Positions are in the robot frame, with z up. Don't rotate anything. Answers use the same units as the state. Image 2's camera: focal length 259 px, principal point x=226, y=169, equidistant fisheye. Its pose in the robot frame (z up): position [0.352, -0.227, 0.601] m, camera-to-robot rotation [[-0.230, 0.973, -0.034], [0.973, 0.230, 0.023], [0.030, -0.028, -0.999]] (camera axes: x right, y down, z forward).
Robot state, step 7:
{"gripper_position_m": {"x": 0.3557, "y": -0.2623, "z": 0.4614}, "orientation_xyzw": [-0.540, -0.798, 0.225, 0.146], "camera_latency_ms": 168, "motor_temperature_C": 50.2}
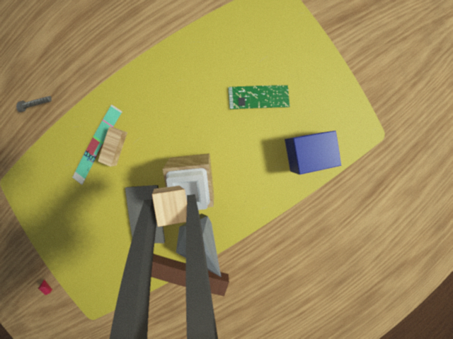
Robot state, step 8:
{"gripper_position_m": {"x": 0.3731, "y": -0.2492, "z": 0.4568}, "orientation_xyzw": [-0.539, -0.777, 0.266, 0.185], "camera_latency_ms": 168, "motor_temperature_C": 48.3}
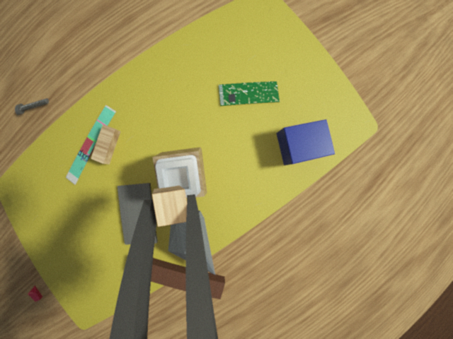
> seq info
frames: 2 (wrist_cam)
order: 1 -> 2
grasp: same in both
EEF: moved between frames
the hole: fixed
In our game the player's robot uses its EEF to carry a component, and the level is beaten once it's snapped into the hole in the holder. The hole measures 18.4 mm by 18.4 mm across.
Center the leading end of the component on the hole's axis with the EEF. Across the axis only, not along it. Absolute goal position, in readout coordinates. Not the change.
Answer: {"x": 0.3696, "y": -0.2504, "z": 0.4576}

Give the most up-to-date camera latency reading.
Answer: 168 ms

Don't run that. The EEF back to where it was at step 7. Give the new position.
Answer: {"x": 0.3557, "y": -0.2623, "z": 0.4614}

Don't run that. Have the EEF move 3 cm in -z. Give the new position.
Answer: {"x": 0.3731, "y": -0.2492, "z": 0.4268}
